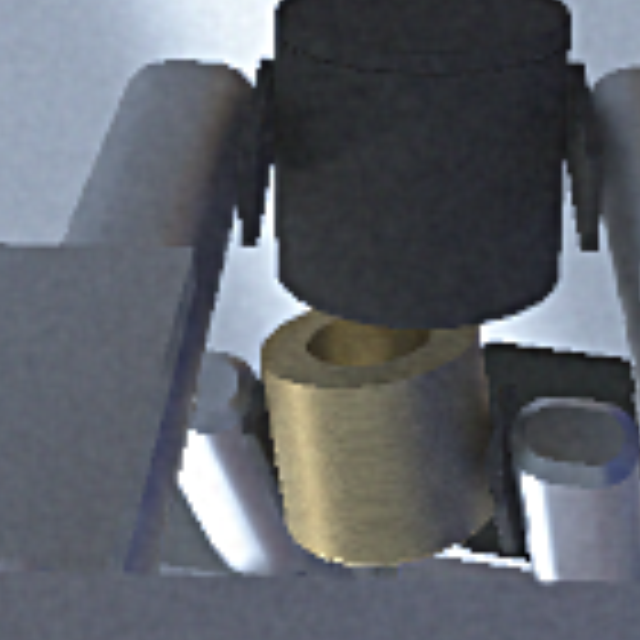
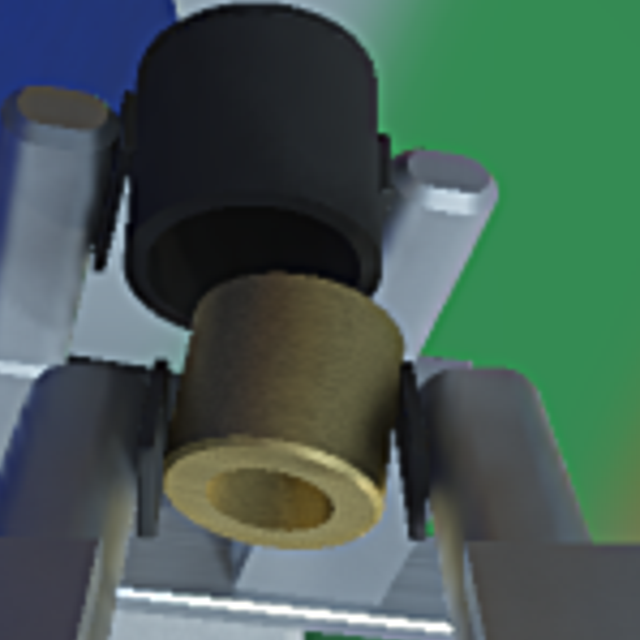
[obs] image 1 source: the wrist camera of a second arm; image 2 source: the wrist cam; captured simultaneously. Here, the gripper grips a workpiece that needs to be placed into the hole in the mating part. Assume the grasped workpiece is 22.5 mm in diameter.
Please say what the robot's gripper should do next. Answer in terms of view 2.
Tilt the workpiece's tail end 8.5° to the right, pivoting on its leading end. Move the workpiece 5.0 mm to the left. Then guide it straight in.
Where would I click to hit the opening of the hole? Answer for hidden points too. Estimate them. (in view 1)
[417, 266]
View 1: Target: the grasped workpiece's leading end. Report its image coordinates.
[369, 337]
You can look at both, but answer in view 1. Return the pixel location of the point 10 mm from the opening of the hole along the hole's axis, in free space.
[416, 357]
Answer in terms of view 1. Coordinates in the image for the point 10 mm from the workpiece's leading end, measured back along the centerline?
[382, 426]
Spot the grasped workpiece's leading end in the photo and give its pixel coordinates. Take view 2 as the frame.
[299, 336]
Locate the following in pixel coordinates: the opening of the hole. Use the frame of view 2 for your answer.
[253, 271]
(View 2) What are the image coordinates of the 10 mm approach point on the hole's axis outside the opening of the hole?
[251, 349]
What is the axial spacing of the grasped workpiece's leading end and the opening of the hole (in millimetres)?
8.6 mm
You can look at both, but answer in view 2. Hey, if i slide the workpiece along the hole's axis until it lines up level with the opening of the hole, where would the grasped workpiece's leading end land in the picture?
[299, 269]
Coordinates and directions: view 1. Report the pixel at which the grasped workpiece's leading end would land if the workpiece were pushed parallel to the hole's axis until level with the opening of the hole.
[370, 259]
